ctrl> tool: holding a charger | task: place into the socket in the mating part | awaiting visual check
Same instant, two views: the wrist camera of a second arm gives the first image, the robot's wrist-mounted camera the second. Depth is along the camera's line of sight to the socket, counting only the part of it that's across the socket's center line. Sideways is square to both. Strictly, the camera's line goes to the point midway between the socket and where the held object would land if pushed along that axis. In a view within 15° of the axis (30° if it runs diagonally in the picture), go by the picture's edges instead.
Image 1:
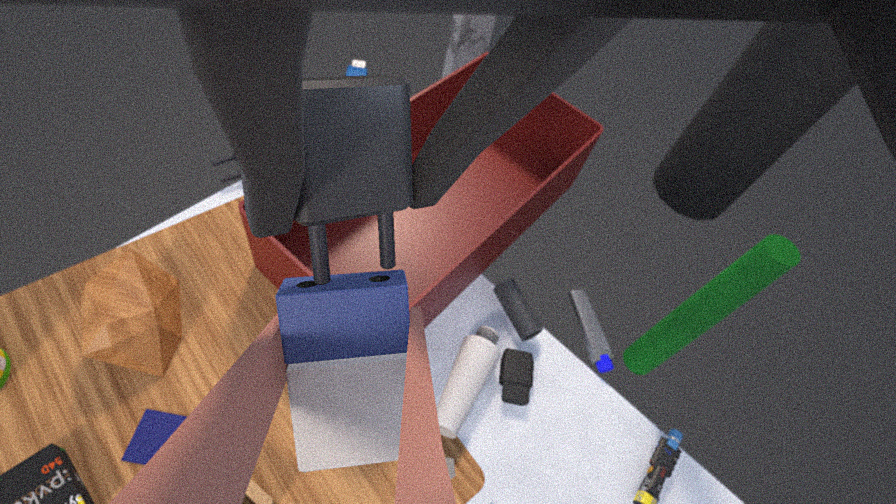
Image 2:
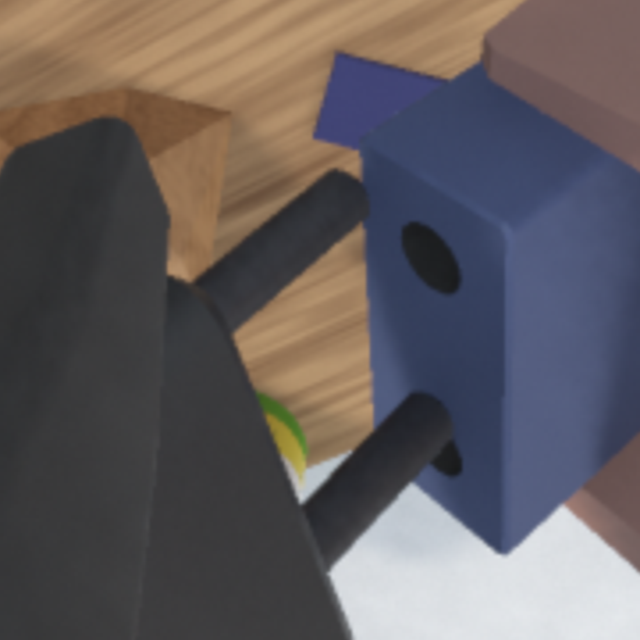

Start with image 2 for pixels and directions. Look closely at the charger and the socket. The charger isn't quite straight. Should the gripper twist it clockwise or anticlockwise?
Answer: clockwise
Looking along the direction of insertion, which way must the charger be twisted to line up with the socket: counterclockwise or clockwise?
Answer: clockwise
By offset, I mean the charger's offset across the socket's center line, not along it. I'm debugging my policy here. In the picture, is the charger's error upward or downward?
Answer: Upward
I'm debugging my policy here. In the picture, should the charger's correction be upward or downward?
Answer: Downward
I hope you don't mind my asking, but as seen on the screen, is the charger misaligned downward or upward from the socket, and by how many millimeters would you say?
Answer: Upward, 5 mm
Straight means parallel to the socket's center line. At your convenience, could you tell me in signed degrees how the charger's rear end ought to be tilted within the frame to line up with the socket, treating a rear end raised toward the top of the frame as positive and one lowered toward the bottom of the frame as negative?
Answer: +5°
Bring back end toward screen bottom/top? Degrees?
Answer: Toward screen top, 5°
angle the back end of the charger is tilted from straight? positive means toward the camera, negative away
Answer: +5°
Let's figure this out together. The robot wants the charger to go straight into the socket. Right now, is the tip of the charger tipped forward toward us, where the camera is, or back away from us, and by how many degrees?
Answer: Back away from us, 5 degrees.
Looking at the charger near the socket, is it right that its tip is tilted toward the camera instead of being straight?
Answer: No
